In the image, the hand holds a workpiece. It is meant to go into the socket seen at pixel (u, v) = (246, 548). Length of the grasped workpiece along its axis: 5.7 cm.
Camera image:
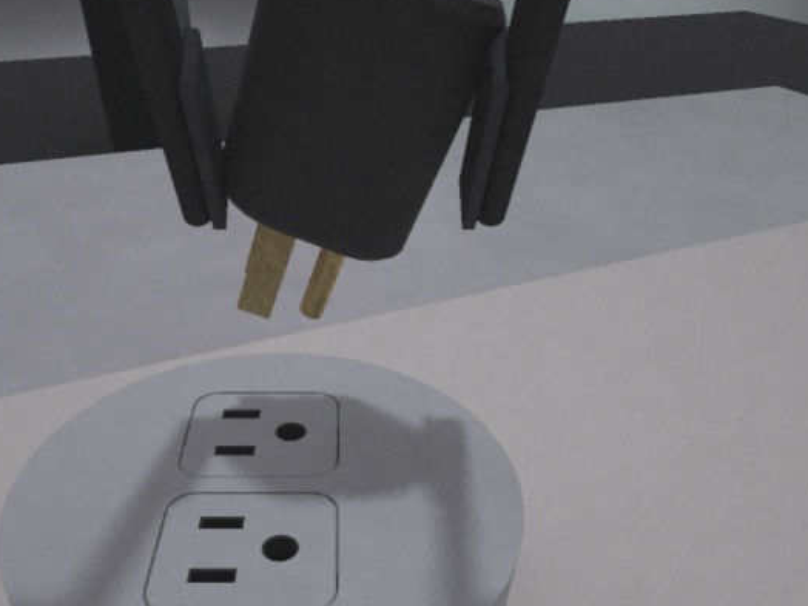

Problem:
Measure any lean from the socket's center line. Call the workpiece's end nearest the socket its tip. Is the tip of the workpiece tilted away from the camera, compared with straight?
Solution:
Yes
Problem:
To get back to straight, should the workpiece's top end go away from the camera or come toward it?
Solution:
Away
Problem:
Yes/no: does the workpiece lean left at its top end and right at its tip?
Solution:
no
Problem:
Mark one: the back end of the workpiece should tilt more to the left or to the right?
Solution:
left
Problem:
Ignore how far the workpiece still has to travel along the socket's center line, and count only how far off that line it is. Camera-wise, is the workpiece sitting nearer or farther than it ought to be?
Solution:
farther
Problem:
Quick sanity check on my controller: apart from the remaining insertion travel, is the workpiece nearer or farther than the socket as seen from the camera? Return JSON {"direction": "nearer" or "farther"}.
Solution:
{"direction": "farther"}
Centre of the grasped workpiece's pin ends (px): (281, 303)
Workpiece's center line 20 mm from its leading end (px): (314, 207)
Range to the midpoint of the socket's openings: 12.1 cm
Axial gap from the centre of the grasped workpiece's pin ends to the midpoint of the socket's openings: 23.3 mm
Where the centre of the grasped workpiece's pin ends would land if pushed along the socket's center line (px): (288, 403)
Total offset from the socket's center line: 44.2 mm
